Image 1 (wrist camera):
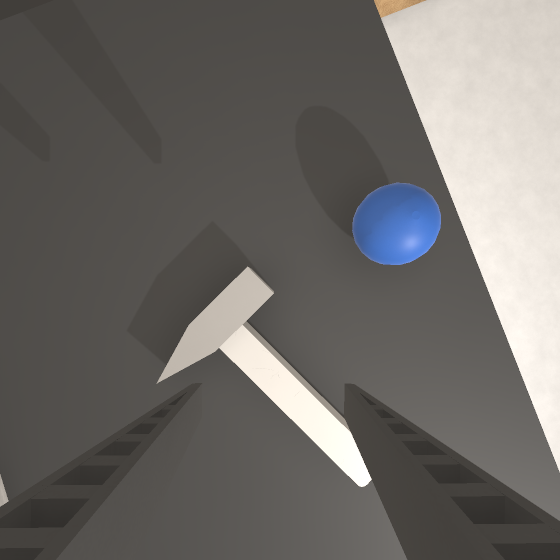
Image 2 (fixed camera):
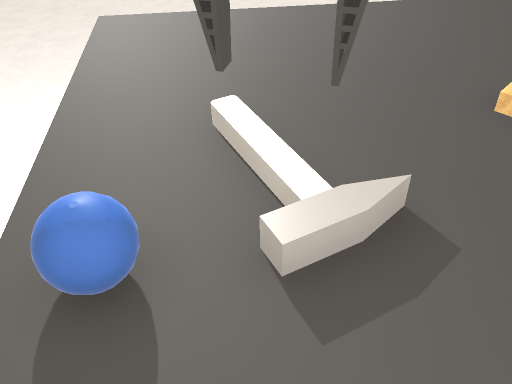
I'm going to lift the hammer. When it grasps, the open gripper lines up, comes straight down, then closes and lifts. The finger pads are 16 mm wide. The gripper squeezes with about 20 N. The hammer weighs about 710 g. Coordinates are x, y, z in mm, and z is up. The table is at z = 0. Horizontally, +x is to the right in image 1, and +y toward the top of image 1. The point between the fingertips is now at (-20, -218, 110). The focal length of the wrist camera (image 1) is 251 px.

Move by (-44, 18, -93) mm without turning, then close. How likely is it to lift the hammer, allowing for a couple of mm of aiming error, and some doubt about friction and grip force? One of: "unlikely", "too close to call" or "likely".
too close to call
